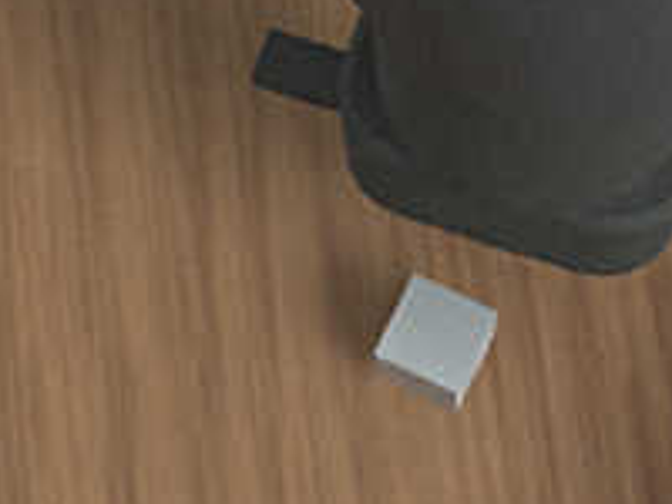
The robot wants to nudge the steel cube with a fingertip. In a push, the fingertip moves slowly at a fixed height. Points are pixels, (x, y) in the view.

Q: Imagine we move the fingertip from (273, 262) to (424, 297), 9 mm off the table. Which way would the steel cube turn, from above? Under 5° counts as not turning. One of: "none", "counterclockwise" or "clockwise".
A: clockwise
